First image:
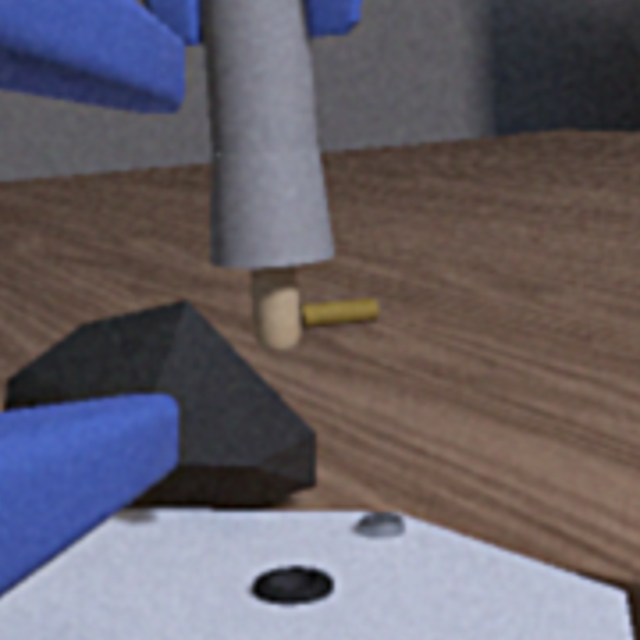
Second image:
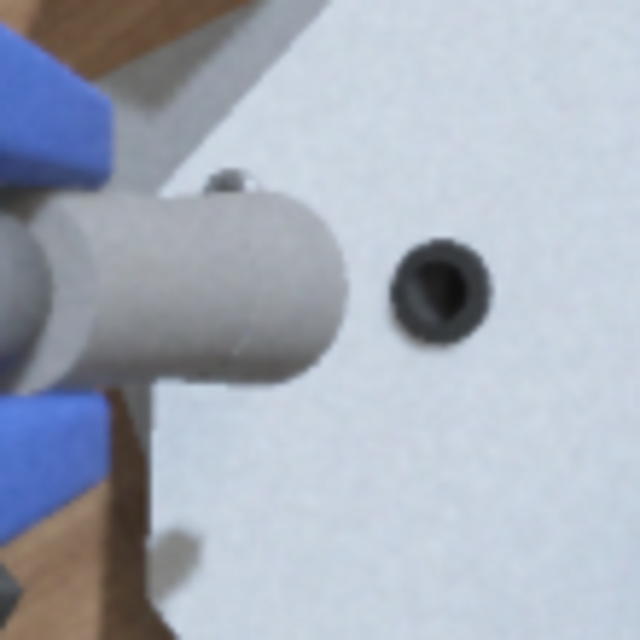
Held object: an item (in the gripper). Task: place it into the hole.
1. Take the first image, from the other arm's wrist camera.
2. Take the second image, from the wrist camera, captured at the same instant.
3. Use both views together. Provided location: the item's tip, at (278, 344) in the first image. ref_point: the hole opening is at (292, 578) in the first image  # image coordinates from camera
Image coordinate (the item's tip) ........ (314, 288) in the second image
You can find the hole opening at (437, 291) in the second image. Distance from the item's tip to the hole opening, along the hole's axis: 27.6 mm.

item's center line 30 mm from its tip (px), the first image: (259, 77)
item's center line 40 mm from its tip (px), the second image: (22, 290)
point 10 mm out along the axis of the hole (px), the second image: (397, 290)
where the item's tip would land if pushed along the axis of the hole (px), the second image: (437, 291)
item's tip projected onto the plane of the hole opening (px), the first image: (292, 578)

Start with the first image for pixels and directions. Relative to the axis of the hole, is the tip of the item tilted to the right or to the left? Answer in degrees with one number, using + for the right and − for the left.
1

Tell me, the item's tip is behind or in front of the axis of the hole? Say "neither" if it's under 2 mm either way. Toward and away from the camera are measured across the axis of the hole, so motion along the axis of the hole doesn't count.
neither

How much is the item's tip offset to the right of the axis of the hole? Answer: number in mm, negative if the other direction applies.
0.0

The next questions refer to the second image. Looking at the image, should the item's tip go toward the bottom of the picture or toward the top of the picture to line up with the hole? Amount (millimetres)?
0.0 mm

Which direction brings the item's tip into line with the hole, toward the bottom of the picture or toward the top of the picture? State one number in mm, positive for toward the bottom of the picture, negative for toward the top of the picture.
0.0

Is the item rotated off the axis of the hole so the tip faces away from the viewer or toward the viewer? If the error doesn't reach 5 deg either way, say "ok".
ok
